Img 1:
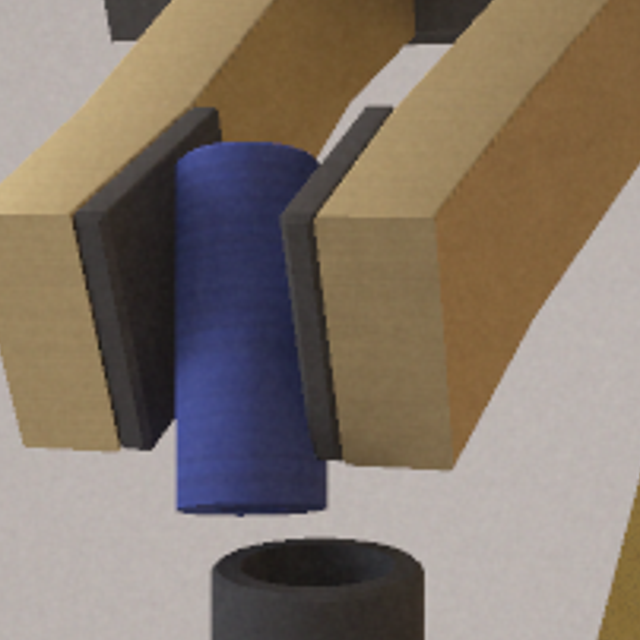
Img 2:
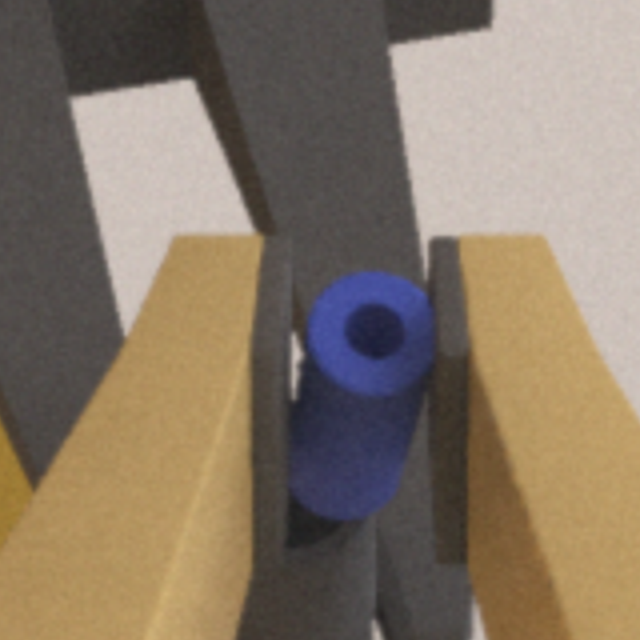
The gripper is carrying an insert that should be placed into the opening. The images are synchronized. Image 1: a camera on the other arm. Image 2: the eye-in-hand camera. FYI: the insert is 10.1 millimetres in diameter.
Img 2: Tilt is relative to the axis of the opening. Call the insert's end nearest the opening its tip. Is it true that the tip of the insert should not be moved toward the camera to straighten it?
No
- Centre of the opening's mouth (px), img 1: [317, 564]
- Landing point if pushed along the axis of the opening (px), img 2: [342, 490]
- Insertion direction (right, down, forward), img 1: [0.00, 0.99, 0.15]

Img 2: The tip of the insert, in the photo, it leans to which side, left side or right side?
left

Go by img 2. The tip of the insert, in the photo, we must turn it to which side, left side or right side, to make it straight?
right

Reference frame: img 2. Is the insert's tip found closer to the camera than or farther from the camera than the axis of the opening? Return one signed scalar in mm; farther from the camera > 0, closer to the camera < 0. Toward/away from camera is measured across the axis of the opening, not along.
1
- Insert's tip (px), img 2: [342, 461]
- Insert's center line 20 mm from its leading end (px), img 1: [249, 221]
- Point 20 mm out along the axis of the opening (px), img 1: [315, 264]
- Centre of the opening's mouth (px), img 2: [291, 497]
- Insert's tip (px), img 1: [251, 509]
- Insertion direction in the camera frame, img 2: [0.00, 0.84, 0.55]
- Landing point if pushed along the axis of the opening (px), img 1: [252, 562]
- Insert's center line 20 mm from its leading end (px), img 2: [368, 355]
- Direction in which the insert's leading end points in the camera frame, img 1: [0.02, 0.98, -0.18]
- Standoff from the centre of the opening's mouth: 4 mm
